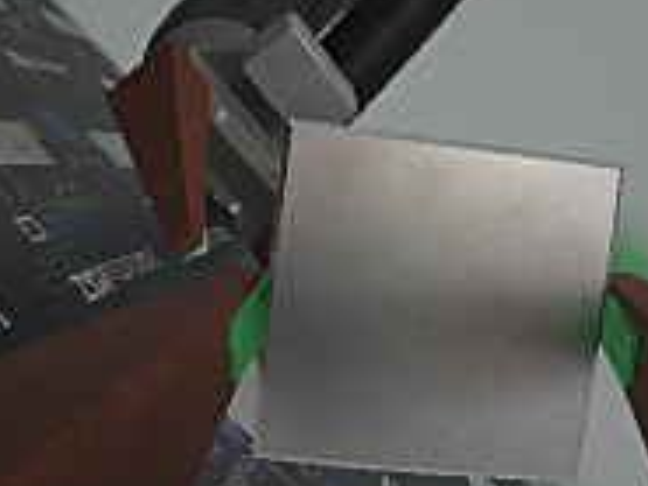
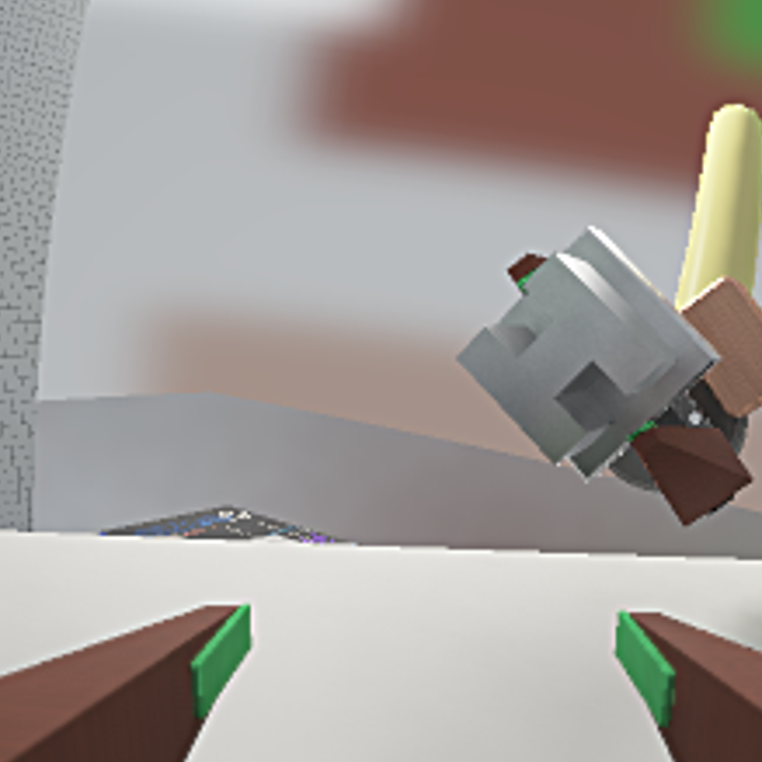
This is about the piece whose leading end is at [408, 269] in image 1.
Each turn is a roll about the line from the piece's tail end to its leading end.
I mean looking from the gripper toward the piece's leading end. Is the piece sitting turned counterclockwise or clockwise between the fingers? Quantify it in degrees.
6° clockwise

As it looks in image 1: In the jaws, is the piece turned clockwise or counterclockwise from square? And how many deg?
6° clockwise

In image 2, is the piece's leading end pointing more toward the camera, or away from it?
toward
